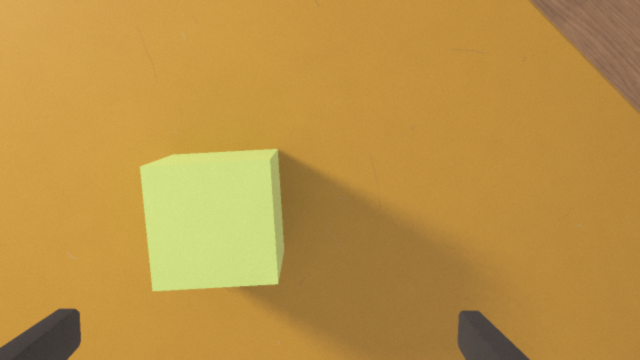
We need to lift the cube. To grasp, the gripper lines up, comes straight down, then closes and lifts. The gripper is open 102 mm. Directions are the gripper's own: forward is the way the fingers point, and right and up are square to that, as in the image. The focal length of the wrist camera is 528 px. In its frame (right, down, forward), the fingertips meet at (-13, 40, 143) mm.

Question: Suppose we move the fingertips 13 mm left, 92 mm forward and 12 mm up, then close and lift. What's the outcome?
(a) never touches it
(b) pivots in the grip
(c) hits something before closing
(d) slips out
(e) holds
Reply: e

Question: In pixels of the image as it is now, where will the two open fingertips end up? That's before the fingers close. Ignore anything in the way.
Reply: (140, 212) and (372, 214)

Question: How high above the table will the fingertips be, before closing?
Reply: 28 mm

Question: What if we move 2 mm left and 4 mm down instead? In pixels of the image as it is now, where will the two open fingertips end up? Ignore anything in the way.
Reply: (72, 338) and (449, 340)

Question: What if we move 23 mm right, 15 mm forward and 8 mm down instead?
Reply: (182, 330) and (519, 331)

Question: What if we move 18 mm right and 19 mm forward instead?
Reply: (166, 301) and (498, 302)

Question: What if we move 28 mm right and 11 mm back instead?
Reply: (176, 344) and (580, 345)

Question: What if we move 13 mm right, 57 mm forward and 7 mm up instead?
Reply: (180, 245) and (451, 246)

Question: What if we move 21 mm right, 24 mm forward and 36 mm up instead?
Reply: (176, 182) and (508, 185)

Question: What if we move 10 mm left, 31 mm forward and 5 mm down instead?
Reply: (90, 301) and (400, 302)
